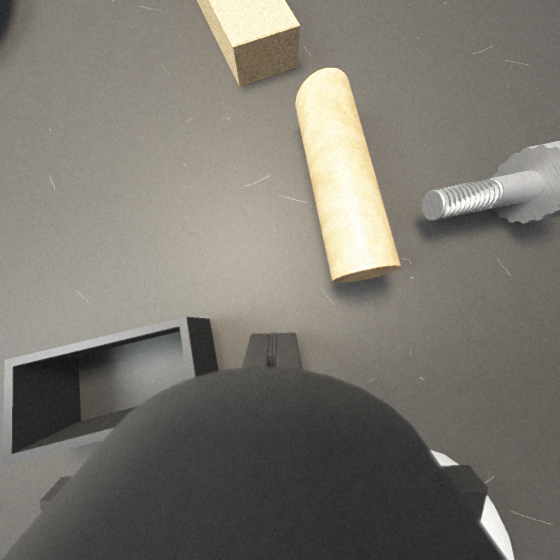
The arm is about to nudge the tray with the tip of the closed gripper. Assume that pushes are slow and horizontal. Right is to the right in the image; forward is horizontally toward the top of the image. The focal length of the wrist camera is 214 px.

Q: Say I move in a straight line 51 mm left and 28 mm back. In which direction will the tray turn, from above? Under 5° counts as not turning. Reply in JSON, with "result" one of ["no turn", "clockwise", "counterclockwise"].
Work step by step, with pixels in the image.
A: The push goes from (273, 339) to (191, 386).
In the image, it goes mostly left.
The center of mass is at (131, 375). Projected to the push's height, it's at (142, 372).
The push's line passes below the center of mass.
Pushing left, below the center of mass, turns it clockwise.
Answer: {"result": "clockwise"}

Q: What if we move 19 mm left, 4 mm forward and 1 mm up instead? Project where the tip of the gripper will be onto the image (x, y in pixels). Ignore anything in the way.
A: (245, 332)
